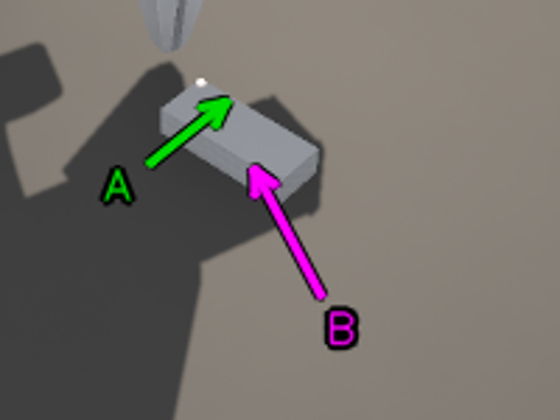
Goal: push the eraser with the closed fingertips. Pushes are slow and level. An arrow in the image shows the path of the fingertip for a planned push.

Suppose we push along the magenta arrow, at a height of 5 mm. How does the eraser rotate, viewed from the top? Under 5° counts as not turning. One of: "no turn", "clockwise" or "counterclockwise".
counterclockwise
